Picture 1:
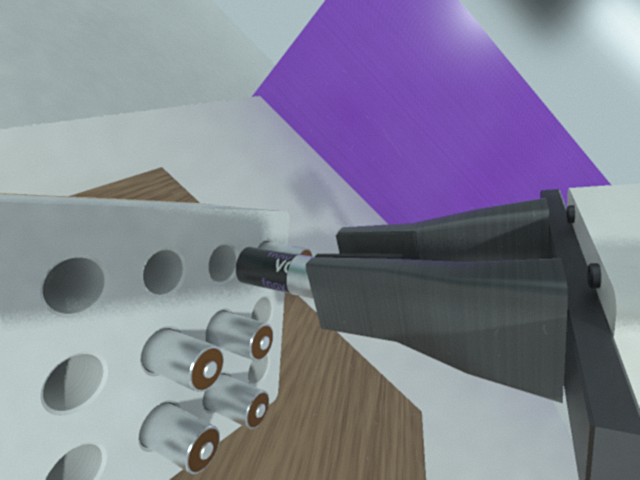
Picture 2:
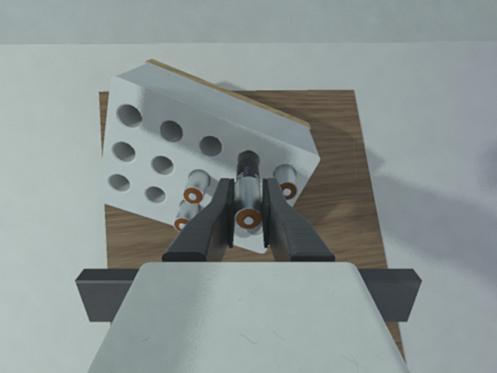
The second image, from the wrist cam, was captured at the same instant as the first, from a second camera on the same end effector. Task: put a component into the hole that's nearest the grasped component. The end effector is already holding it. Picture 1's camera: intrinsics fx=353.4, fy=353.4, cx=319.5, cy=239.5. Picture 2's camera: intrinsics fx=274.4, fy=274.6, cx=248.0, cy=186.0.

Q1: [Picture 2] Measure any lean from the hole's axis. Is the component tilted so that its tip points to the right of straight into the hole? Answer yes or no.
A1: no
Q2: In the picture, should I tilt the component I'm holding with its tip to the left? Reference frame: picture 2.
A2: No
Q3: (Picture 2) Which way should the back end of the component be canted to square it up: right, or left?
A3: It should be canted left.
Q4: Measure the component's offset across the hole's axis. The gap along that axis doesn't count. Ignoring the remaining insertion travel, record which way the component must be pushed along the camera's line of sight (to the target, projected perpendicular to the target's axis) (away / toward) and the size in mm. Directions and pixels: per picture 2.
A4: Away, 1 mm
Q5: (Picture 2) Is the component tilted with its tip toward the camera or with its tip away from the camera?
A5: It's tilted 2° with its tip toward the camera.
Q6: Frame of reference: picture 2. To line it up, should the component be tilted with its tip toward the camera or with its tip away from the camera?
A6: Tilt it 2° with its tip away from the camera.
